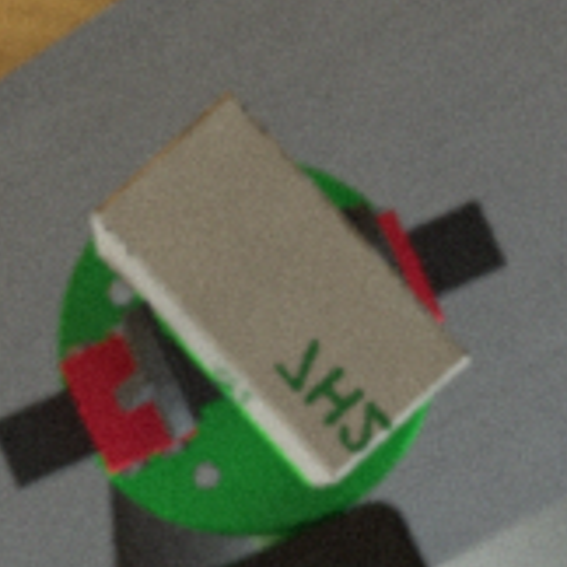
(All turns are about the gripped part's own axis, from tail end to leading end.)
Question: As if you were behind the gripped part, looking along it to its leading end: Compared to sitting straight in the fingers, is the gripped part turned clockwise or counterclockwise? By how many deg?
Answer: 17° clockwise
